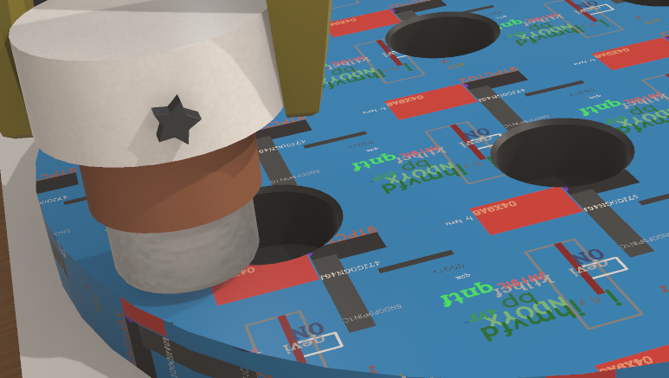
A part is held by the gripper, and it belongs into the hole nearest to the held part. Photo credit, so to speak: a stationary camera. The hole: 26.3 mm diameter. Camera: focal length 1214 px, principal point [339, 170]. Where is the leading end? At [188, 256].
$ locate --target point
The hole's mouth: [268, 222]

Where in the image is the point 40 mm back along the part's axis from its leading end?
[148, 47]
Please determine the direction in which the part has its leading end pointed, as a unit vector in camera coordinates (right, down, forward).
[0.11, 0.89, 0.44]
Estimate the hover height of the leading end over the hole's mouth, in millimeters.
2 mm
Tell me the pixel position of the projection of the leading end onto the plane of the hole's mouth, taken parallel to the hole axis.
[190, 267]
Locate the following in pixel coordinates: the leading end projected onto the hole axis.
[267, 211]
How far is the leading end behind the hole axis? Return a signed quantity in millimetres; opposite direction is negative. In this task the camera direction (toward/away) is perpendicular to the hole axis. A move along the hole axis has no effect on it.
-10
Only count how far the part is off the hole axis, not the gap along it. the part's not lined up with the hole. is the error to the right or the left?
to the left
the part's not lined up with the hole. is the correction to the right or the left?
to the right
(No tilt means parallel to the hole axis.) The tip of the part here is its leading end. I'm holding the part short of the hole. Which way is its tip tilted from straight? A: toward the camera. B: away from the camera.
A
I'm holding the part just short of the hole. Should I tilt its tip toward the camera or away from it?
Away from the camera.
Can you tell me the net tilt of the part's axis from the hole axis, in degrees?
3°
